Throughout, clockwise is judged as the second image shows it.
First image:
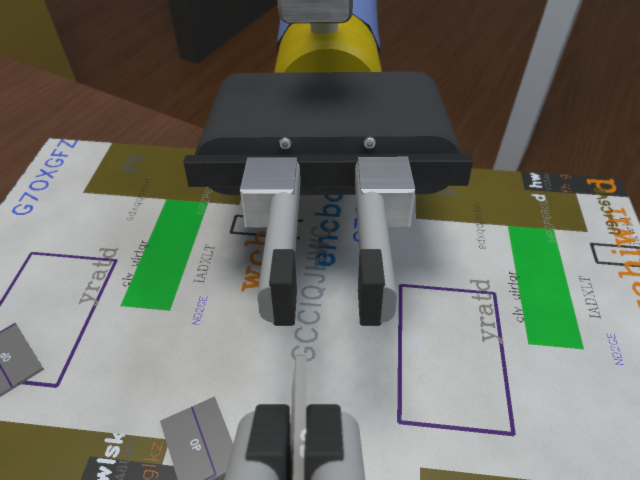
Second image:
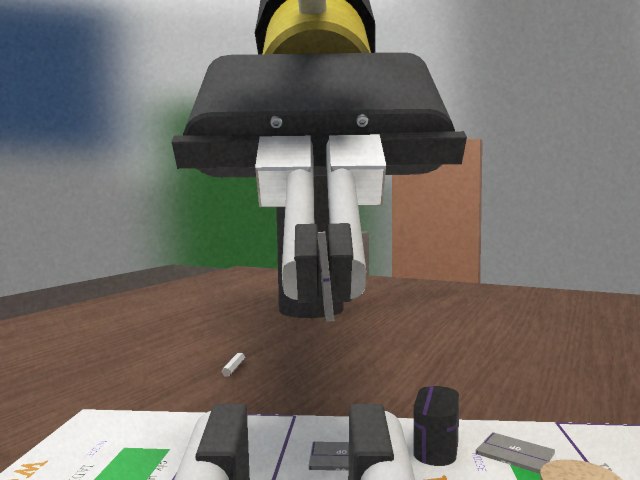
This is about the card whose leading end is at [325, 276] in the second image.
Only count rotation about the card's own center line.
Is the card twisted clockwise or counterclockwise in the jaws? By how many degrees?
5 degrees counterclockwise

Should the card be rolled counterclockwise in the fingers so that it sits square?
No
